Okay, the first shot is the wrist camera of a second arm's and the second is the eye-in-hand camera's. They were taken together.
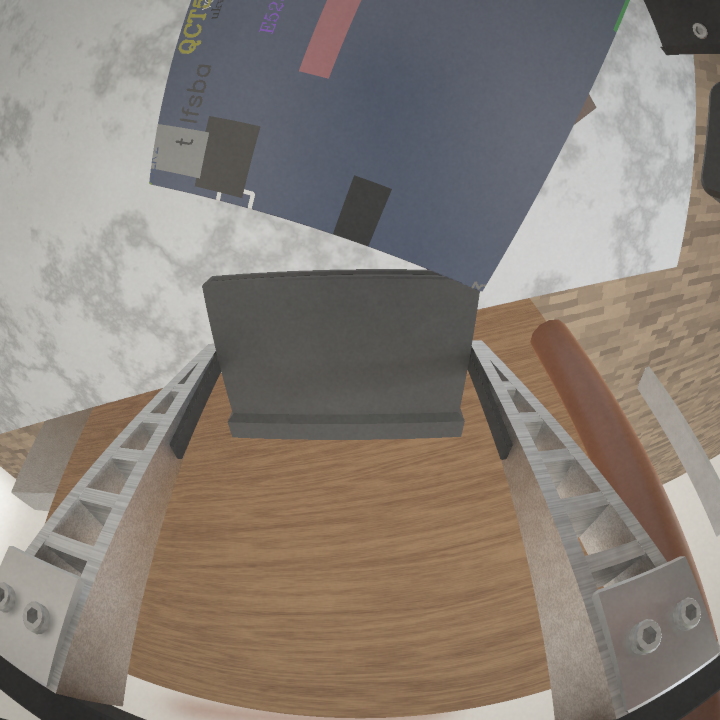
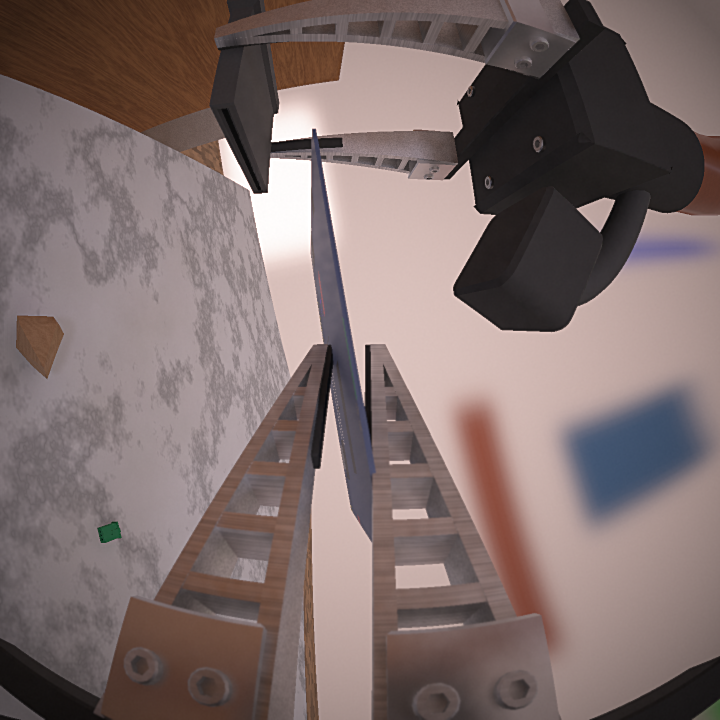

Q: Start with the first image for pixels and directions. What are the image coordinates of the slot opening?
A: (338, 272)

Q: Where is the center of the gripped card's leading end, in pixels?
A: (313, 227)

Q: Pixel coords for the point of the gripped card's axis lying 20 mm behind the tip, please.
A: (361, 92)

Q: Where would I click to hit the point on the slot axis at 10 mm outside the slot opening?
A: (337, 225)

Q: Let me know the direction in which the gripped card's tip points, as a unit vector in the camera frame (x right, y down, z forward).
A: [-0.34, 0.72, 0.60]

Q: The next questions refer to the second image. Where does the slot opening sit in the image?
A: (245, 160)

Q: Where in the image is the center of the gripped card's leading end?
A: (312, 201)

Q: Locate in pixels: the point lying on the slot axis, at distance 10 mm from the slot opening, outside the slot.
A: (242, 190)

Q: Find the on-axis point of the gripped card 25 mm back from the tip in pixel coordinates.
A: (323, 277)

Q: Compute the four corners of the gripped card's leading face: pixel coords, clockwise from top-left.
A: (311, 132), (315, 132), (312, 249), (310, 249)

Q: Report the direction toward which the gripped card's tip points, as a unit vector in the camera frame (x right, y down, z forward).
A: [-0.17, -0.96, 0.23]

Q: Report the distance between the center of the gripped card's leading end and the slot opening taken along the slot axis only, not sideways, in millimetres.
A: 13

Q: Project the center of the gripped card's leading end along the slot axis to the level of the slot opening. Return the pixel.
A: (313, 160)

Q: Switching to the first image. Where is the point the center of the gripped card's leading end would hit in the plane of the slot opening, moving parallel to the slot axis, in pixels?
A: (318, 312)

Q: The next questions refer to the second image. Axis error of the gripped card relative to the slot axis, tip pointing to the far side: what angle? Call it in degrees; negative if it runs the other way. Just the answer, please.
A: 21

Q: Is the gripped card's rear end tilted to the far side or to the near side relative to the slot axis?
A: near side

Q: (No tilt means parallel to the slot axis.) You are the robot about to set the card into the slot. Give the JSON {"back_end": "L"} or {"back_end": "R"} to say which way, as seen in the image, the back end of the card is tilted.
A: {"back_end": "R"}

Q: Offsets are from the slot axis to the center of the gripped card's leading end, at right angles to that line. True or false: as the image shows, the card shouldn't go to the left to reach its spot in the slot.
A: False

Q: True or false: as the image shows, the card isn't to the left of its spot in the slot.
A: True

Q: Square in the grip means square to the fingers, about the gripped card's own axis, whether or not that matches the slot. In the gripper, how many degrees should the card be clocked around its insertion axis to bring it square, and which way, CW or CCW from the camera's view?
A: 8° CCW

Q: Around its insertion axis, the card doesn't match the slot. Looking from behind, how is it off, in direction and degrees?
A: Clockwise by 2°

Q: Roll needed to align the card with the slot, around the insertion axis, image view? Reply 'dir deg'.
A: ccw 2

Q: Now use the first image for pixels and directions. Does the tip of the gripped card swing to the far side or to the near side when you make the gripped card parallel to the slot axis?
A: near side
